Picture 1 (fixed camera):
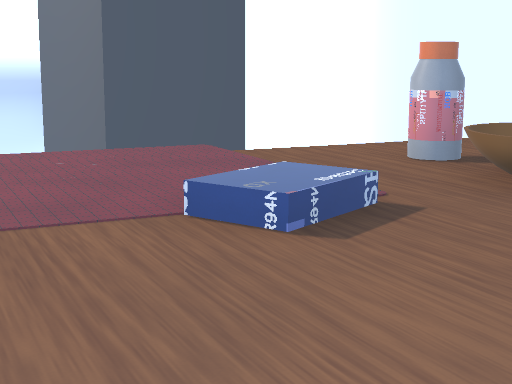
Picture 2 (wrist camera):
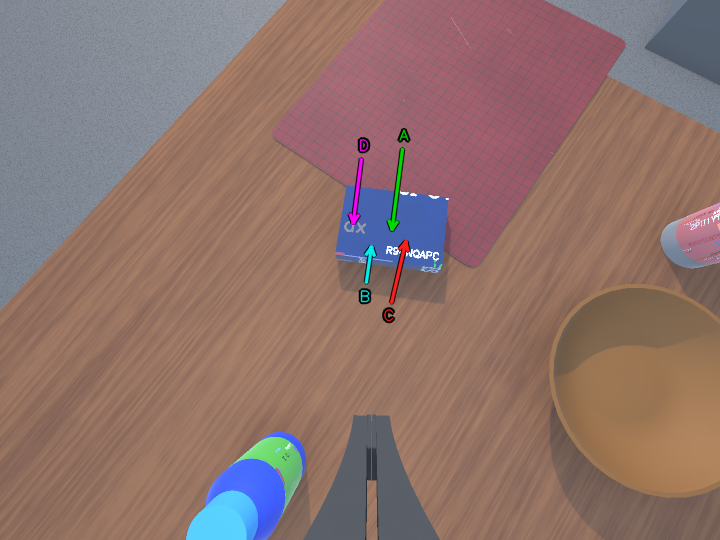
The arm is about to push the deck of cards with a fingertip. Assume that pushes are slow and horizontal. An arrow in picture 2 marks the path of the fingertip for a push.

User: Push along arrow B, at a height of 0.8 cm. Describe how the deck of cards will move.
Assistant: It slides, and turns clockwise by about 10° (seen from above).
